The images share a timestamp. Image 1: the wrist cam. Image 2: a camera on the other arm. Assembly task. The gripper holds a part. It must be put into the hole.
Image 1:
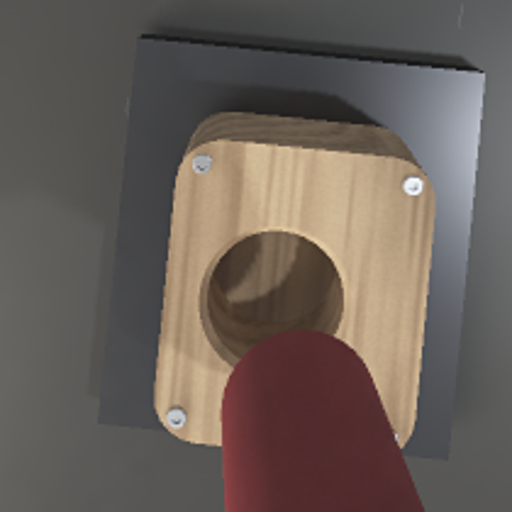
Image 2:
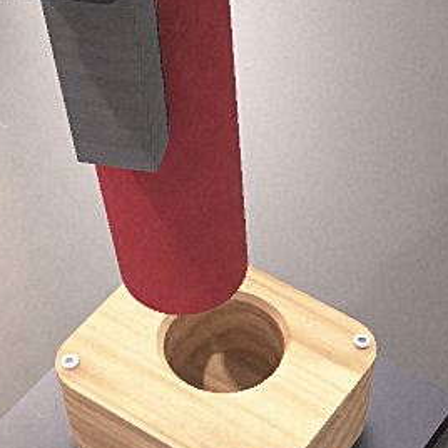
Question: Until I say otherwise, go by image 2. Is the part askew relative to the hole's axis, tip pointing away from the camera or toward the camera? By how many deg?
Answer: away, 4°

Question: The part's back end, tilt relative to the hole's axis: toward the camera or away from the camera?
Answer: toward

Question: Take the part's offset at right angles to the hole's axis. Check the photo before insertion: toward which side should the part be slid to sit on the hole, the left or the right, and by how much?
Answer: The right, 8.4 mm

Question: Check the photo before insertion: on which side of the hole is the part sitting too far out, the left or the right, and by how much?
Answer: The left, 8.4 mm

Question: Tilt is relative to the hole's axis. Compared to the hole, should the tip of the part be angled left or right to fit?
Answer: Left.

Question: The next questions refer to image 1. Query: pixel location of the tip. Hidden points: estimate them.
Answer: (298, 404)

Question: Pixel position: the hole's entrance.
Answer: (275, 303)

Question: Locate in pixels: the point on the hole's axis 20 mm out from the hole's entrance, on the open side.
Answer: (275, 347)

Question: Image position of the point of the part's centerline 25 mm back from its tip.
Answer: (317, 492)

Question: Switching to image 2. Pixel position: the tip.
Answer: (184, 267)

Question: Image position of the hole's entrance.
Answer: (224, 340)

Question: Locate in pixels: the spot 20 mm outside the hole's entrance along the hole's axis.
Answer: (222, 286)

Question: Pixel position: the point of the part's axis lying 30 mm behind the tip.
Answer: (170, 175)

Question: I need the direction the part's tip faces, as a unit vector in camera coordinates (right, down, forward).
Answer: [-0.01, 0.47, 0.88]

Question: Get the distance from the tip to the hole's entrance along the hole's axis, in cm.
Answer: 2.67 cm

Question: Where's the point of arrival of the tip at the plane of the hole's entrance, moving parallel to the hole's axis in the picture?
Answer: (190, 340)

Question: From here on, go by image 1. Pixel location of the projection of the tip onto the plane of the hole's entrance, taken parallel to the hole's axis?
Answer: (294, 336)
